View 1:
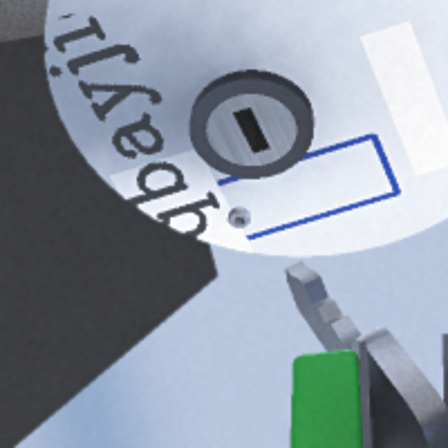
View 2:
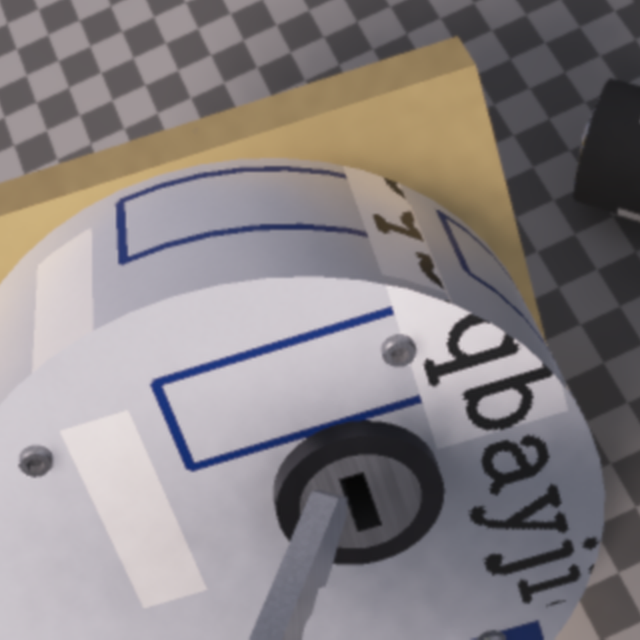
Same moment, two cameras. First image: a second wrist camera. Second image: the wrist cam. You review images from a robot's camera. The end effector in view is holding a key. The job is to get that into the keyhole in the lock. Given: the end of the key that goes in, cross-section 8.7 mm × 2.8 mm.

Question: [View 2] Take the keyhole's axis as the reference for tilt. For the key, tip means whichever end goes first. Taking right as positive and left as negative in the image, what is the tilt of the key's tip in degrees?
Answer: 28°

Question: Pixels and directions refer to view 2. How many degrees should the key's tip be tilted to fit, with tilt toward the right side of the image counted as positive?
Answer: -28°

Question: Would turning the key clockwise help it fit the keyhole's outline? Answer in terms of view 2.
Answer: No.

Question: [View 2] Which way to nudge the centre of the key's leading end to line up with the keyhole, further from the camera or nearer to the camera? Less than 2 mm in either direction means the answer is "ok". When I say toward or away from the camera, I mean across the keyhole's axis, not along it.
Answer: Further
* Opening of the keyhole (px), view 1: (251, 130)
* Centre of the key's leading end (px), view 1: (294, 271)
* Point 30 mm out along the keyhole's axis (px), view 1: (235, 275)
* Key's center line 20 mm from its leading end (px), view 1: (356, 358)
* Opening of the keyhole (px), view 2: (360, 502)
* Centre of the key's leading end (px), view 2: (334, 502)
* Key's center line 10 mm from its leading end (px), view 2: (303, 579)
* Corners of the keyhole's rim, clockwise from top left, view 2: (338, 478), (363, 471), (382, 524), (357, 532)
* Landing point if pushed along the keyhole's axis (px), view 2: (310, 403)
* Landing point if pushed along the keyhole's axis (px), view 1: (296, 200)

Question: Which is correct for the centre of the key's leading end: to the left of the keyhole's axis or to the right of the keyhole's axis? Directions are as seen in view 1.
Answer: Right

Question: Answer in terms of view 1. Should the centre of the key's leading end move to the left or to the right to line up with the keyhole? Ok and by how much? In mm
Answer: 8.3 mm left

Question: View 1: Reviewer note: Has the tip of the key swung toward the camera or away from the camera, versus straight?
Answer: The tip has swung 10° away from the camera.

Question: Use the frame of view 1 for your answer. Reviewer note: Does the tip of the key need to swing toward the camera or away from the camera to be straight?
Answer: The tip needs to swing 10° toward the camera.
